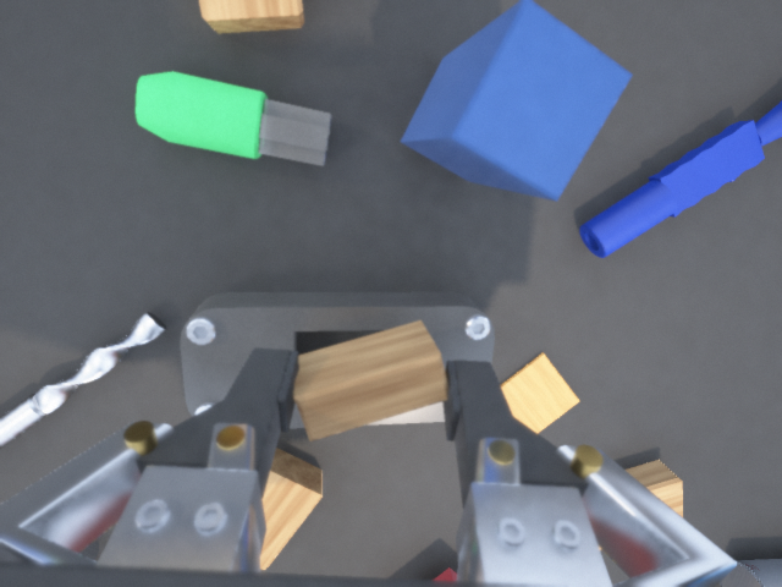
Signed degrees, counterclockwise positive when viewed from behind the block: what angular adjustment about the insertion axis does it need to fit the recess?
-16
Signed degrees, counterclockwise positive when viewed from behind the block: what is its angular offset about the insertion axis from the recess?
+16
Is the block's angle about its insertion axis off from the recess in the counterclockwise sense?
Yes.
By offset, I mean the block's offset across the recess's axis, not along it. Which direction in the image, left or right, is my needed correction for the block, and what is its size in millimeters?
Left, 2 mm
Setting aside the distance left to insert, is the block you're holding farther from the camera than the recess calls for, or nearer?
Nearer
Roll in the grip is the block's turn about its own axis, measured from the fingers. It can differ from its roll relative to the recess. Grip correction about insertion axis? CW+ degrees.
+18°
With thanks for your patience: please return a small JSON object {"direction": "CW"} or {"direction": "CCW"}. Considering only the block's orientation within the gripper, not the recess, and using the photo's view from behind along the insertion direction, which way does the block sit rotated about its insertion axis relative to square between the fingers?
{"direction": "CCW"}
